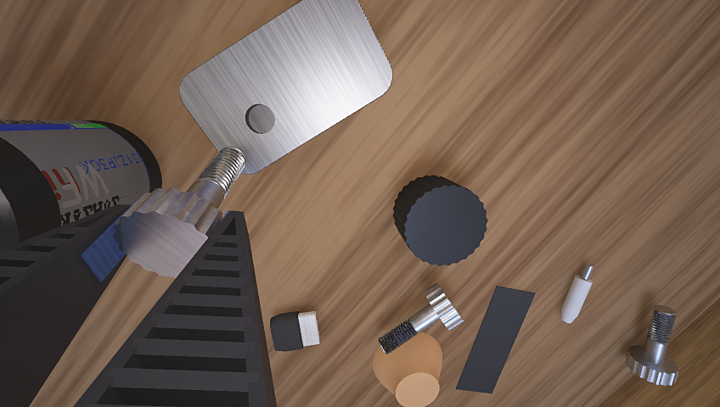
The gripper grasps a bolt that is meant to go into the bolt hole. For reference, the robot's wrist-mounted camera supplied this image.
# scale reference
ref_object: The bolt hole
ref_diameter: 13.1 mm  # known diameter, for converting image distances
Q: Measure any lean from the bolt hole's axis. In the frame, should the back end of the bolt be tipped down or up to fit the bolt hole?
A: up

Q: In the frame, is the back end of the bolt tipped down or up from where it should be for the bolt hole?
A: down

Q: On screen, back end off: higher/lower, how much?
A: Lower, 23°

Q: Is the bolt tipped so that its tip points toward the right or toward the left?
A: Its tip points toward the right.

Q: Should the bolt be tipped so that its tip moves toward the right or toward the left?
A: Its tip should move toward the left.

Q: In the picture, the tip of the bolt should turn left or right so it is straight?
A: left

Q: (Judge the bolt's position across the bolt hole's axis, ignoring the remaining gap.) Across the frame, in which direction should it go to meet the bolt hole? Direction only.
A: right

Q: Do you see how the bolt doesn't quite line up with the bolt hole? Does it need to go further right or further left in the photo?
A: It needs to go further right.

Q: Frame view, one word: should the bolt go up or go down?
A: up

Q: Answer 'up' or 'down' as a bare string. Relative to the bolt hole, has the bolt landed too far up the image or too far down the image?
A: down
